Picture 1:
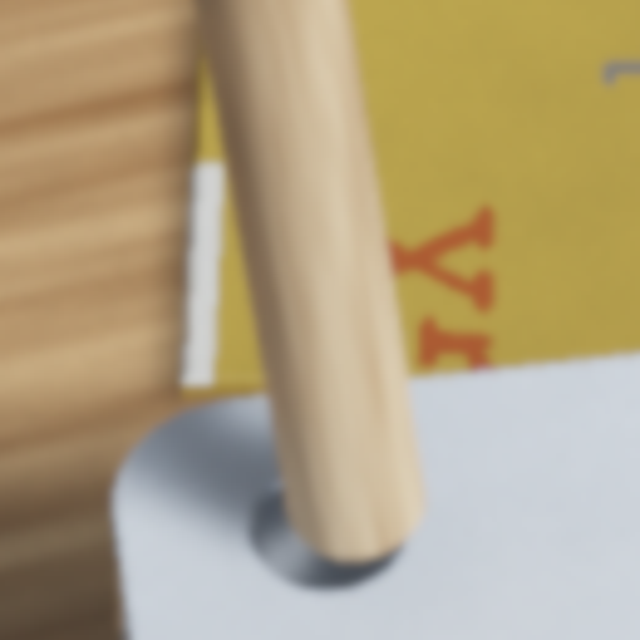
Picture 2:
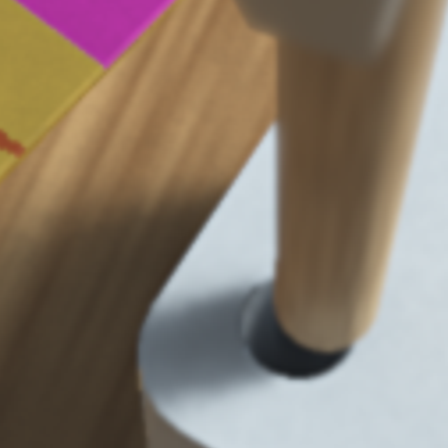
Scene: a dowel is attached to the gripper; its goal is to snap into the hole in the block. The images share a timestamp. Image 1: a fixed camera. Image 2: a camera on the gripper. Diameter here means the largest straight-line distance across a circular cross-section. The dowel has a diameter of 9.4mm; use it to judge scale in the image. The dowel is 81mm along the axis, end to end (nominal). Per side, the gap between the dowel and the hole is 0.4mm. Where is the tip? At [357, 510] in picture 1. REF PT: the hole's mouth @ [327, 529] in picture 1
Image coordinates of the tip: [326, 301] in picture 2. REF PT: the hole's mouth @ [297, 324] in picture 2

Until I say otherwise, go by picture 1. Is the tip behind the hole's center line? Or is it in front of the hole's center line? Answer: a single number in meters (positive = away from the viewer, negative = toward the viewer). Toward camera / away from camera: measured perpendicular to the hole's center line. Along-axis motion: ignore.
-0.001
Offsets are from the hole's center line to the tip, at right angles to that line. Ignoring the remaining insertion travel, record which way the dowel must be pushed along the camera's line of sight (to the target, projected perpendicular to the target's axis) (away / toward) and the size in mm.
Away, 1 mm
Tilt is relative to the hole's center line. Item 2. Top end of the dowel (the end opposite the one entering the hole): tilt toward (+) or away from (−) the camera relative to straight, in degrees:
2°
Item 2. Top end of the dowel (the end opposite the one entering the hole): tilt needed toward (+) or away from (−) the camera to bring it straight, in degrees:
-2°
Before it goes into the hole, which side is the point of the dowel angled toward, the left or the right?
It's angled toward the right.
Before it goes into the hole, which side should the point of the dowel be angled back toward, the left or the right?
It should be angled back toward the left.
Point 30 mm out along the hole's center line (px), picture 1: [320, 233]
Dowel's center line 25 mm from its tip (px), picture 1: [317, 272]
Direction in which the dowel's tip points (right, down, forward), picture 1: [0.08, 0.71, 0.70]
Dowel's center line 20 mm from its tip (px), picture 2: [335, 227]
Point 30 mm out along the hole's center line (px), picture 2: [317, 178]
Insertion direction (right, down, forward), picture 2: [0.02, 0.47, 0.88]
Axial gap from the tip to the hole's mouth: 0.004 m
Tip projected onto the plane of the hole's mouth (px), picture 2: [323, 316]
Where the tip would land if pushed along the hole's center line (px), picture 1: [358, 545]
